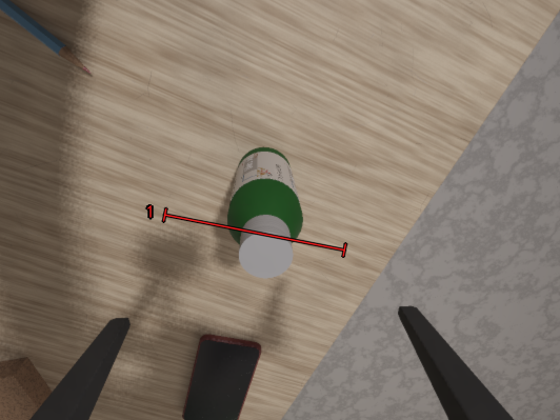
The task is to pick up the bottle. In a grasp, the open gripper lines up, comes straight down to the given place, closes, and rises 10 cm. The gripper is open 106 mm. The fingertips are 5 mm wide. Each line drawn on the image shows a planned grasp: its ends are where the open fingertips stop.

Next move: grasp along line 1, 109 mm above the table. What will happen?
It's held firmly, and lifts cleanly.
